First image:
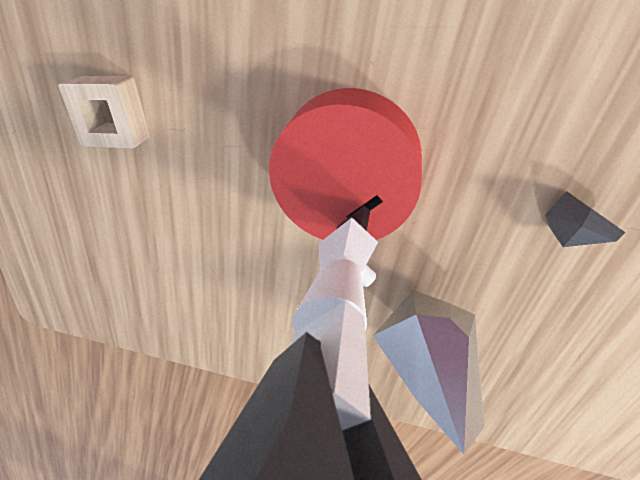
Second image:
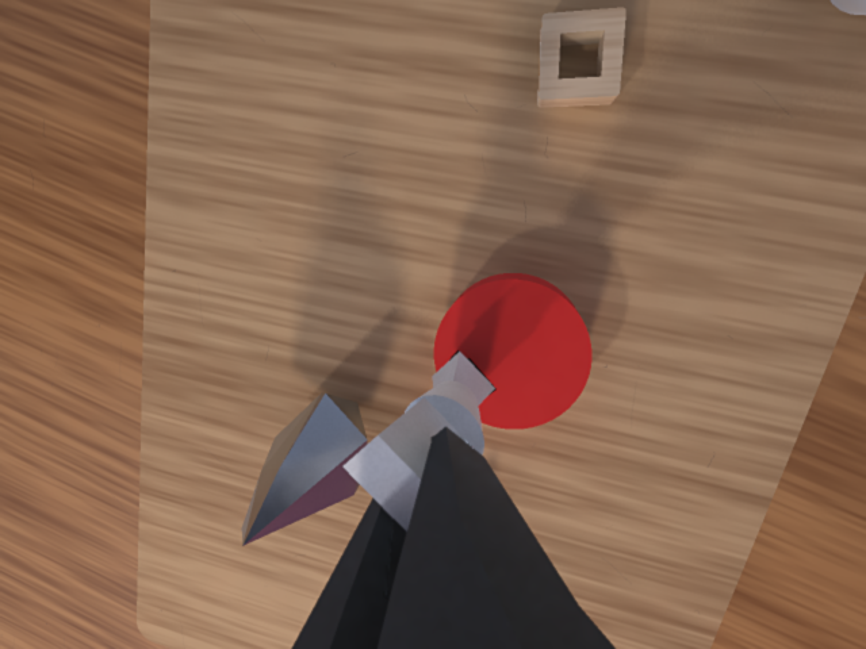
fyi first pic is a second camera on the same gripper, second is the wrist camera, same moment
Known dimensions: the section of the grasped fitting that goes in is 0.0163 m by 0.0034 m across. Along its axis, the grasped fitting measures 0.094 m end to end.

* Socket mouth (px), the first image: (364, 209)
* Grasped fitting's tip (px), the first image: (353, 218)
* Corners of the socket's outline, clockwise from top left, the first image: (345, 216), (377, 194), (383, 201), (352, 223)
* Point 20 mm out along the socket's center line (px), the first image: (358, 236)
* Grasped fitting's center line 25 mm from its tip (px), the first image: (345, 254)
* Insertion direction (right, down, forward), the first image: [0.20, -0.56, 0.80]
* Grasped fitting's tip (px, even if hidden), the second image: (469, 367)
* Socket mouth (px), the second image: (479, 376)
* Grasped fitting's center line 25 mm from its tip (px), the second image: (460, 389)
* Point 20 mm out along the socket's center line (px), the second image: (474, 394)
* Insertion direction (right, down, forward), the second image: [0.18, -0.22, 0.96]
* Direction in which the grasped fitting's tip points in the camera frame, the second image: [0.20, -0.23, 0.95]
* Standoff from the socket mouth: 2 mm
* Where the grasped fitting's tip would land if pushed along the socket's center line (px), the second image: (469, 365)
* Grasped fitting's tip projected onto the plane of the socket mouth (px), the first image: (353, 216)
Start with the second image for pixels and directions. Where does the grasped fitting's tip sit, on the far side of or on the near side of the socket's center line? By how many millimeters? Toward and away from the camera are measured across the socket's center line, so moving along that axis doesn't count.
3 mm to the near side
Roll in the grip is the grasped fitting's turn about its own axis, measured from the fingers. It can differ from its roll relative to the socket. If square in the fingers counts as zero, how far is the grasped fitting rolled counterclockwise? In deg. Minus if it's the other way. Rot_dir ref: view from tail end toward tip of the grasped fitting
0
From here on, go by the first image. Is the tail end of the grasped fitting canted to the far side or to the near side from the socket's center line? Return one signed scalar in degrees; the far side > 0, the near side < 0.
1
